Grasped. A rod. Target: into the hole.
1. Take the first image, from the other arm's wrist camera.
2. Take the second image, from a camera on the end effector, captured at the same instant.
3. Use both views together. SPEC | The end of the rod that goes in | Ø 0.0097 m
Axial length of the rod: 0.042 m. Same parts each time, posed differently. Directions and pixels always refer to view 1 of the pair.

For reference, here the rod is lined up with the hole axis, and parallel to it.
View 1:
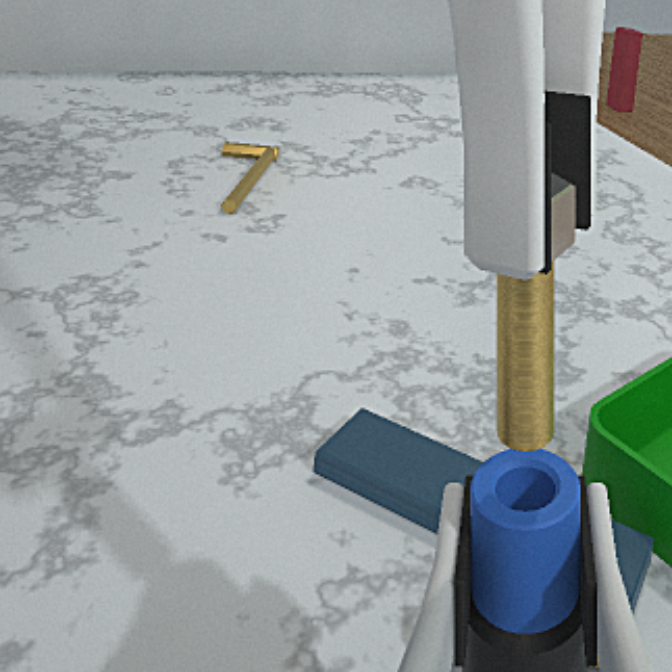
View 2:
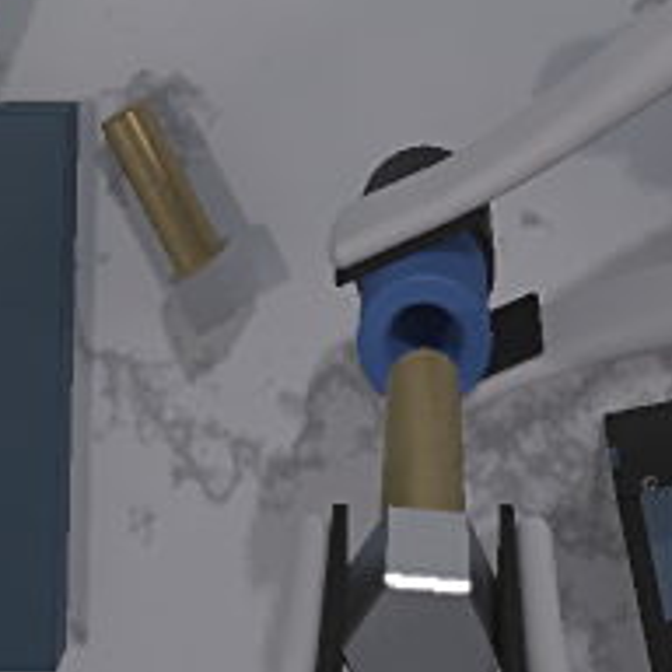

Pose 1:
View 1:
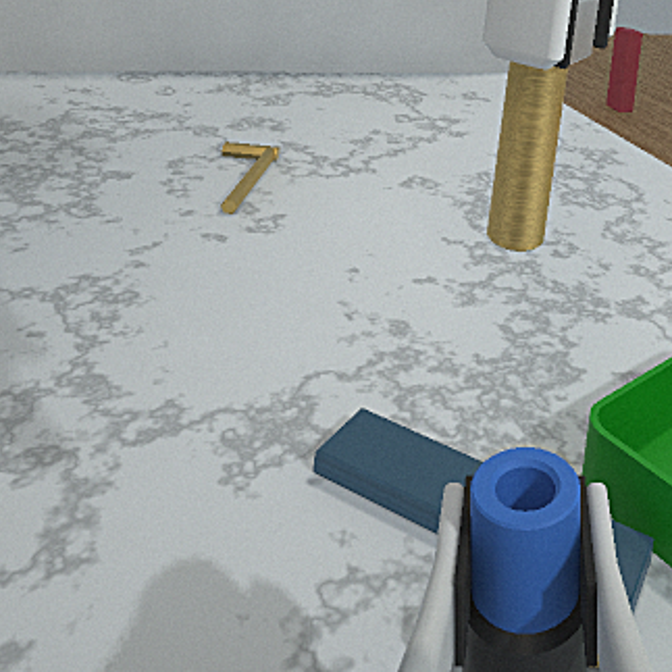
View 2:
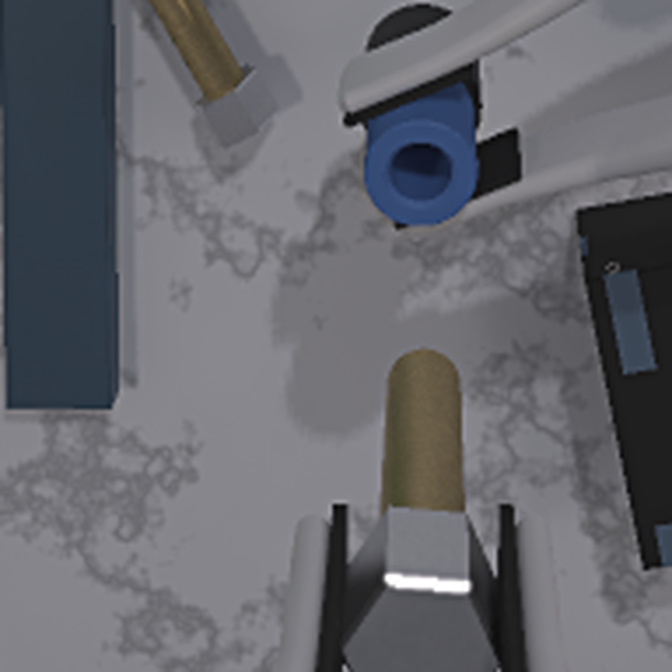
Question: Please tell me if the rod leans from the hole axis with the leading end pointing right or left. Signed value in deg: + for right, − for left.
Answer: -8

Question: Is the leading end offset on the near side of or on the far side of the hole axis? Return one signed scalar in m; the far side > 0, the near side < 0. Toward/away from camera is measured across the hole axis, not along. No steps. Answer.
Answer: 0.0000

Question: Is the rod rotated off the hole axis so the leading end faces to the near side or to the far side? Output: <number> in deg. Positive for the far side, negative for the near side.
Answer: 3
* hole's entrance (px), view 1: (525, 483)
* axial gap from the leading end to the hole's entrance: 0.0419 m

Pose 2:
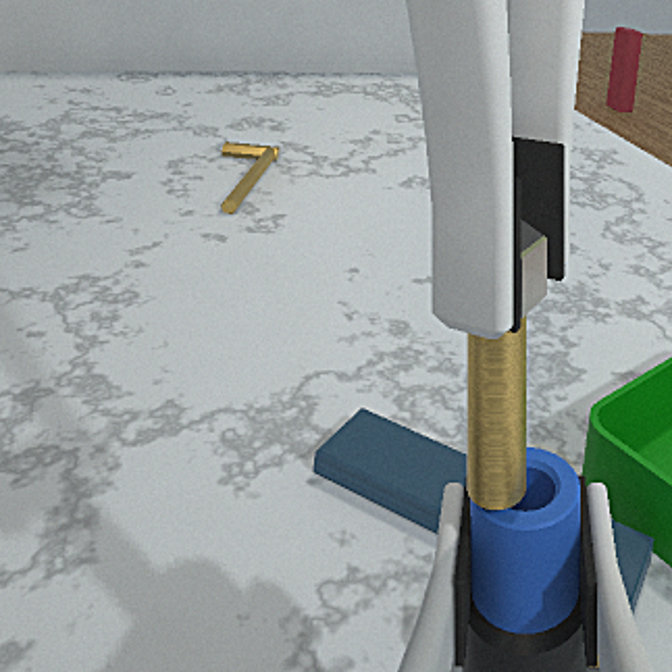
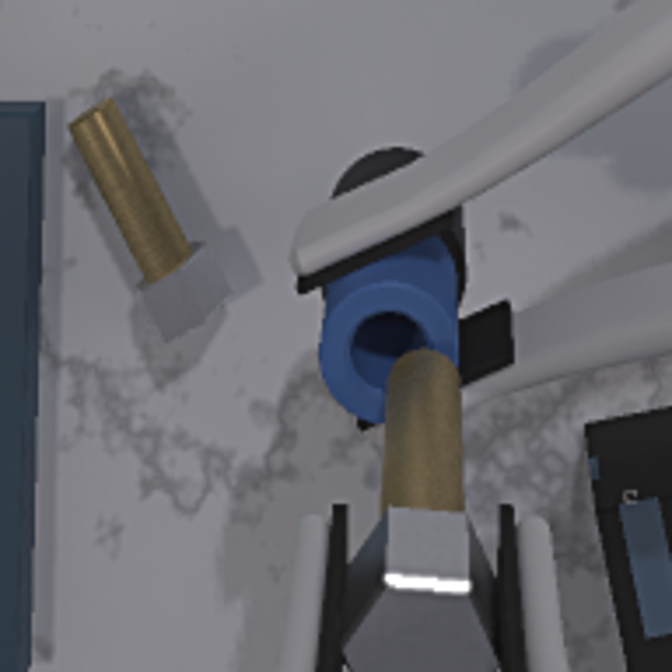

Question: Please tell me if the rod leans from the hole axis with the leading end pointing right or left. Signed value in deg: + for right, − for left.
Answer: 0

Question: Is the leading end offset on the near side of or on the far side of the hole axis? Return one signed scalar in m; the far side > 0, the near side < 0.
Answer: -0.0028

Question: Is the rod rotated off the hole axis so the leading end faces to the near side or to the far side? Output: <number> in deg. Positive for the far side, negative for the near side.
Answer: 0
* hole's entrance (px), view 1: (525, 483)
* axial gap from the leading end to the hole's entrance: 0.0012 m
